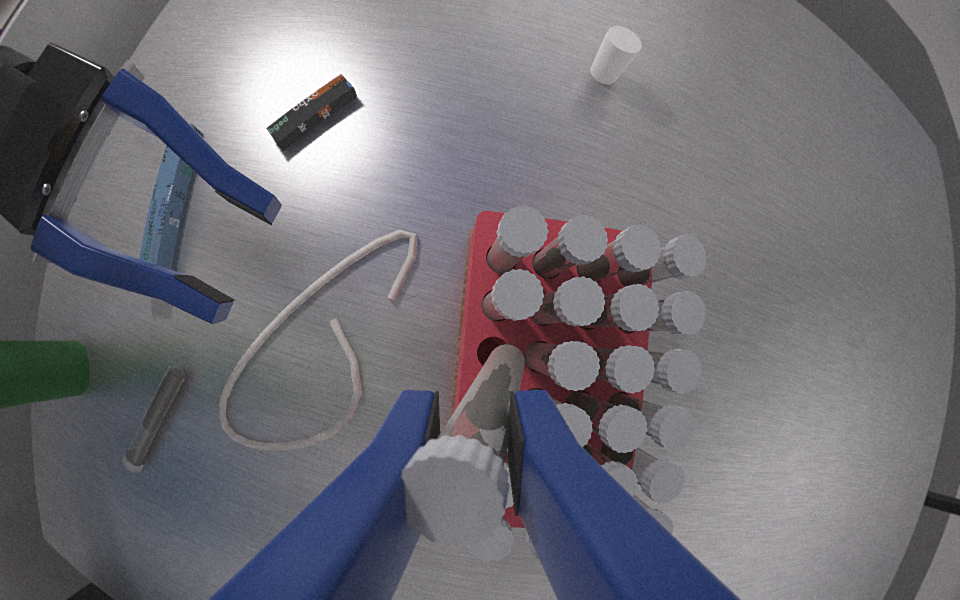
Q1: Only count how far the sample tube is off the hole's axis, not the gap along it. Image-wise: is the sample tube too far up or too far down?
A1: Too far down
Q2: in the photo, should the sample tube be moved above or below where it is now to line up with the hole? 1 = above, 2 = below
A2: 1
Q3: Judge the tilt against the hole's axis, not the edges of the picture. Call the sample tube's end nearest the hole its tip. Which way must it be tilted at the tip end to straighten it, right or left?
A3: left
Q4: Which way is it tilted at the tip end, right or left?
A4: right
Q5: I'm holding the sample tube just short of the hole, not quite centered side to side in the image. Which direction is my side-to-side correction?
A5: Leftward.
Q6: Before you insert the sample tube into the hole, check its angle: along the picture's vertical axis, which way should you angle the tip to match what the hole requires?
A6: Down
